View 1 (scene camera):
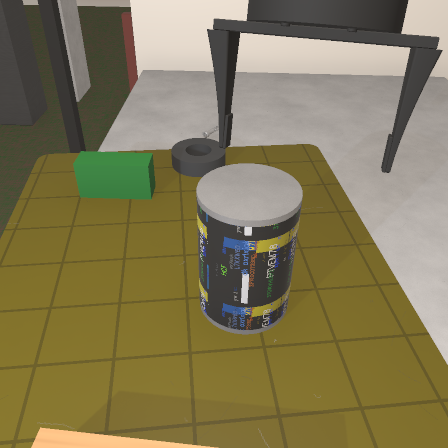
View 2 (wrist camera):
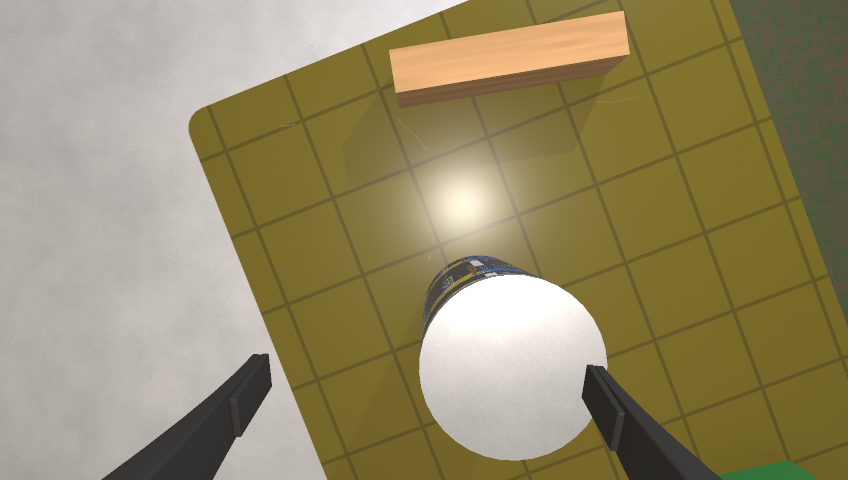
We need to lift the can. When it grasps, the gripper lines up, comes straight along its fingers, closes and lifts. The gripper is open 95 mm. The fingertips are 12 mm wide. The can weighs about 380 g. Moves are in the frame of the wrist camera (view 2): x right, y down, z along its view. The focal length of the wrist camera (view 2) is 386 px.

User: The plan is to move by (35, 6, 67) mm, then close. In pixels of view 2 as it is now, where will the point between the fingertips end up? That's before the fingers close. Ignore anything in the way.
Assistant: (498, 338)

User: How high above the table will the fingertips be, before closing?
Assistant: 78 mm

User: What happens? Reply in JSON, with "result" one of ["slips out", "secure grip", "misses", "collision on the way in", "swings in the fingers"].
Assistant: {"result": "secure grip"}

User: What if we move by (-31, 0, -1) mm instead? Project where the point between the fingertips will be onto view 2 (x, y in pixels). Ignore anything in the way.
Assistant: (324, 376)

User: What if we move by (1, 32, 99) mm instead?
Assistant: (427, 370)

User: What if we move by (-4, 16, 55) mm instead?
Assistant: (416, 368)

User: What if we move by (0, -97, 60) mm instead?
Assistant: (425, 116)
